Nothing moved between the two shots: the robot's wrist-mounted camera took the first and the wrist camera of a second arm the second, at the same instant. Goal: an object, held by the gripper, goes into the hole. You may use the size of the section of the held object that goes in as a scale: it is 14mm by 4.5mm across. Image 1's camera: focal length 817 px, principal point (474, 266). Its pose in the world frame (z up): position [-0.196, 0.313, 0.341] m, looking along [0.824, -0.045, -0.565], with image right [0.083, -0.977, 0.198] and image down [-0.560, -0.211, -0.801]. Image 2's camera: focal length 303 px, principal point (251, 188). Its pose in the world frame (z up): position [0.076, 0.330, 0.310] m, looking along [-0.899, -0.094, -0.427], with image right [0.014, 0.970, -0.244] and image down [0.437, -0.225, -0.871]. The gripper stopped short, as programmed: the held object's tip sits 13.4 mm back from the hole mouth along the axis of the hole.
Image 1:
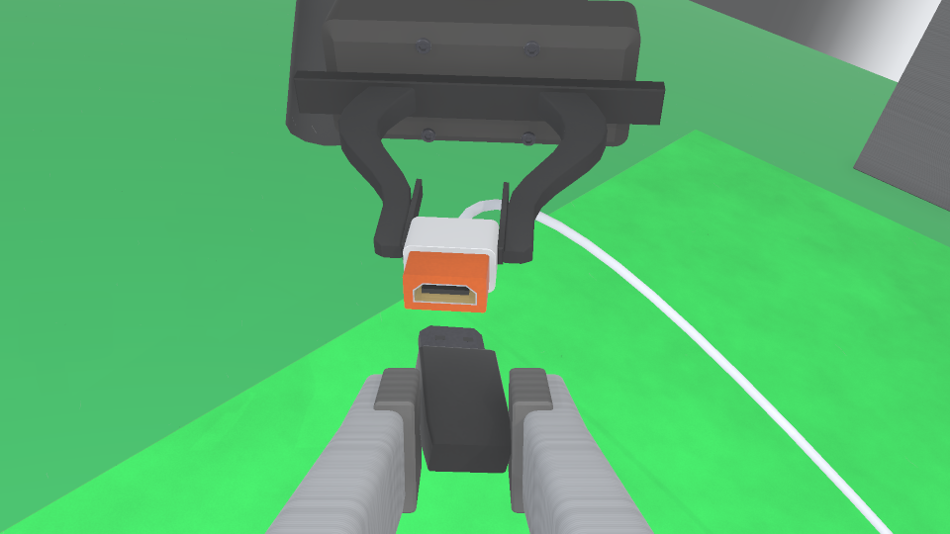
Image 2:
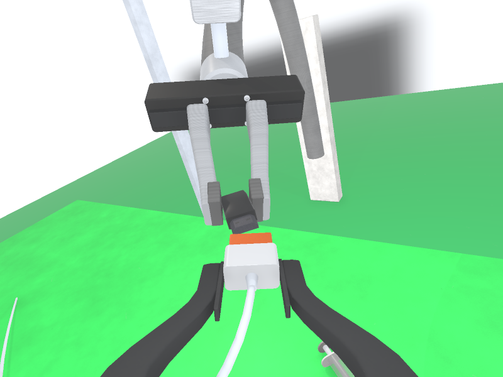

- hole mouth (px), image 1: (444, 293)
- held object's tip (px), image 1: (450, 334)
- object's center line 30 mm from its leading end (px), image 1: (466, 433)
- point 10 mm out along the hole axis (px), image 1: (439, 320)
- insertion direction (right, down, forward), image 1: [0.08, -0.56, 0.83]
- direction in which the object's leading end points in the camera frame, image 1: [-0.12, -0.57, 0.81]
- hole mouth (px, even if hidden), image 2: (251, 242)
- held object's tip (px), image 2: (245, 228)
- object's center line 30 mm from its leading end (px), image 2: (235, 202)
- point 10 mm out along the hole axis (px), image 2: (250, 230)
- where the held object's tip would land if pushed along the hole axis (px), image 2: (245, 244)
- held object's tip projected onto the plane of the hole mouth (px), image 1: (456, 298)
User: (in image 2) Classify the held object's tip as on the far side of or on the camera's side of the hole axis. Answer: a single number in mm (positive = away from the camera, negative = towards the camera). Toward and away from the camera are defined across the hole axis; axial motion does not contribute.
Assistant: 1
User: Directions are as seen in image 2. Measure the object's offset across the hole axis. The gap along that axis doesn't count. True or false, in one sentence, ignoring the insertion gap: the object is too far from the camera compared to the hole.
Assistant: True, it is too far from the camera.
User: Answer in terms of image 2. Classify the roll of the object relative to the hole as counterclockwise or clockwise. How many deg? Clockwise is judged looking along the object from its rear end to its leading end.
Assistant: clockwise, 10.4 deg
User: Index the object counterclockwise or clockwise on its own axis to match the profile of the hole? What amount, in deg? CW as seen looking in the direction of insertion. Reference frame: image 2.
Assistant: counterclockwise, 10.4 deg
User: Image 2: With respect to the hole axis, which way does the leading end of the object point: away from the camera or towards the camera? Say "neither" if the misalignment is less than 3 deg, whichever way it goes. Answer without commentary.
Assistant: neither
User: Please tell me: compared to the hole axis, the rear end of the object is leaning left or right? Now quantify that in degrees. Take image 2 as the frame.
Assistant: left, 11.8 deg
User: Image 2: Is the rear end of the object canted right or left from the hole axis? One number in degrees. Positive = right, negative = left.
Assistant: -11.8
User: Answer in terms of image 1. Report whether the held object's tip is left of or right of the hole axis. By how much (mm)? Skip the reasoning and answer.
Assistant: right, 3 mm
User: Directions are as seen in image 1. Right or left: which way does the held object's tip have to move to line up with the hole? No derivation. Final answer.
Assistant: left
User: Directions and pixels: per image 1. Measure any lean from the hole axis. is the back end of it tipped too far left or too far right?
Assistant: right
